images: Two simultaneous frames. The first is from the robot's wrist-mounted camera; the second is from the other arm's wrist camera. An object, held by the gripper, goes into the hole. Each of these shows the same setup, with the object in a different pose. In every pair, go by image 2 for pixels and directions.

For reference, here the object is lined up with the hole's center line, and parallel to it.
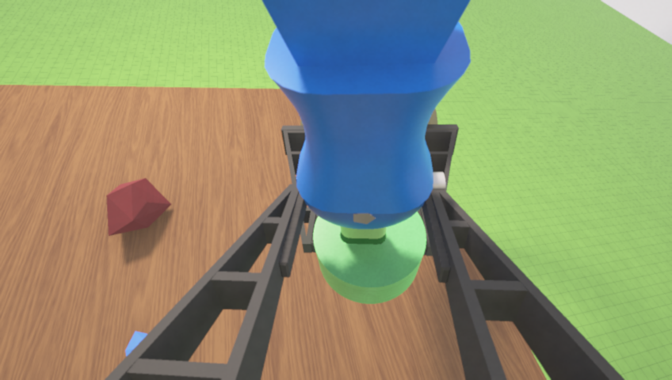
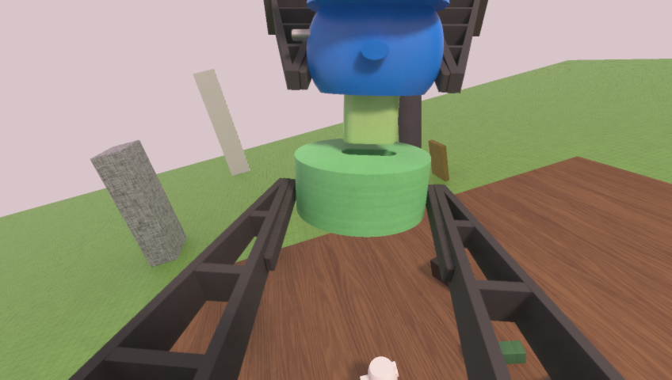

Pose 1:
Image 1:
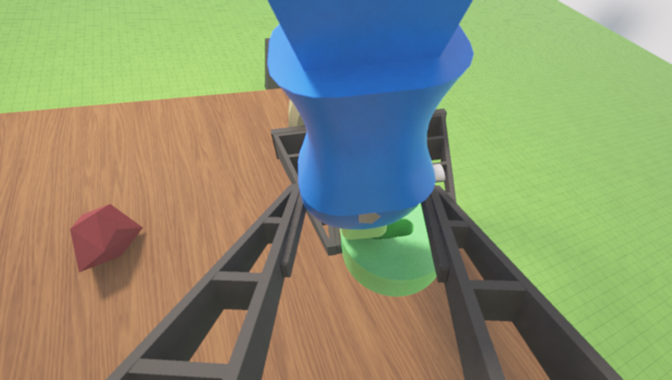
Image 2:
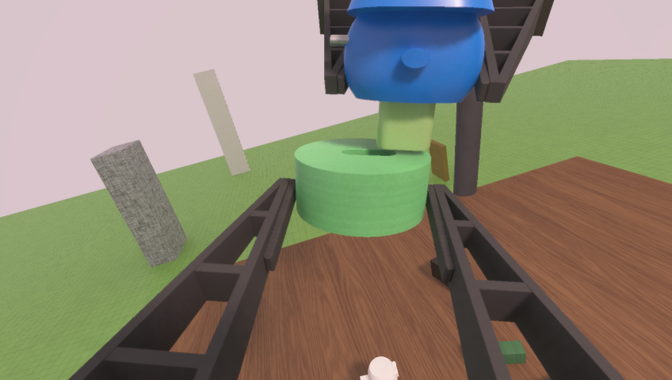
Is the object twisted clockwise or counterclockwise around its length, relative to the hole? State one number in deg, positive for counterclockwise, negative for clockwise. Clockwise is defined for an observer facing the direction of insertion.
-2

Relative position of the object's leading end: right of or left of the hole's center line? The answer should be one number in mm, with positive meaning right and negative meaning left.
10.1

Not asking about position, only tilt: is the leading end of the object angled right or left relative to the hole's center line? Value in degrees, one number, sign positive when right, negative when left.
-1

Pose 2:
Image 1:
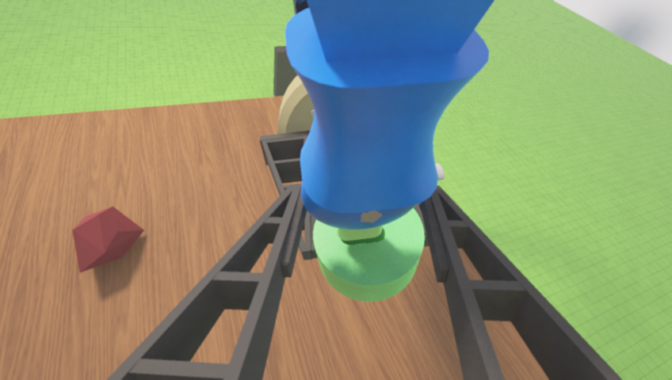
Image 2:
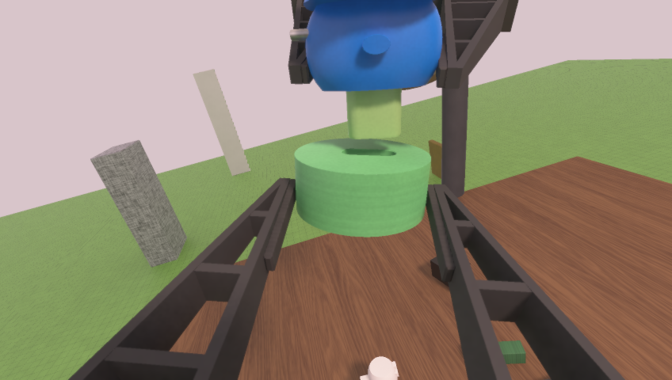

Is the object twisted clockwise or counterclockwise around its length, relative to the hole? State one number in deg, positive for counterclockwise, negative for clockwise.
3

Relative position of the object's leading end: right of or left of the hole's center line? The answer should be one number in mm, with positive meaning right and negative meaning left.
1.4

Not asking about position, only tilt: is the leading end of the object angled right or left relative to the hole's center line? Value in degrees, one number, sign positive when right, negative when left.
4
